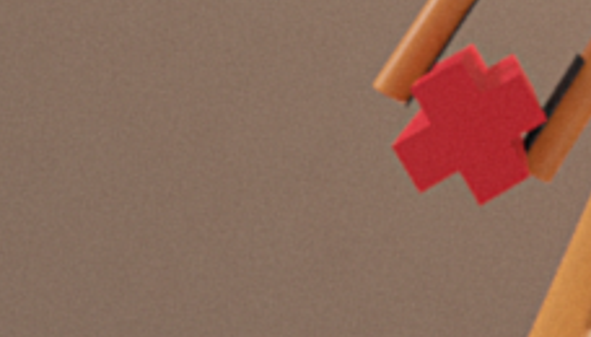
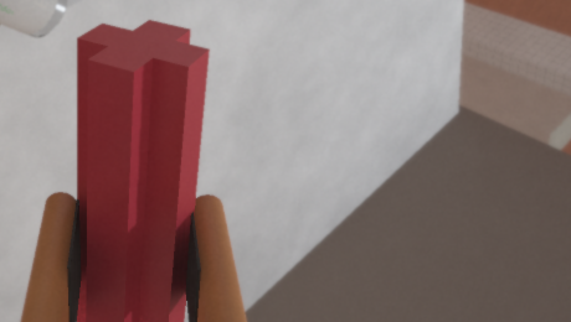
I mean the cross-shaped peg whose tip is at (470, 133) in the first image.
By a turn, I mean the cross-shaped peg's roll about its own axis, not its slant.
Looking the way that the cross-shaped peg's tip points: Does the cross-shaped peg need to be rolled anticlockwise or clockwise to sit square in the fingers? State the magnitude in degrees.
29° clockwise
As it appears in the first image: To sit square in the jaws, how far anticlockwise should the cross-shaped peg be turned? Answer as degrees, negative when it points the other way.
29
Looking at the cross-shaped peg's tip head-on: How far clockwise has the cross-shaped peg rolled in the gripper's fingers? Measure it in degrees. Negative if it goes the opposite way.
29
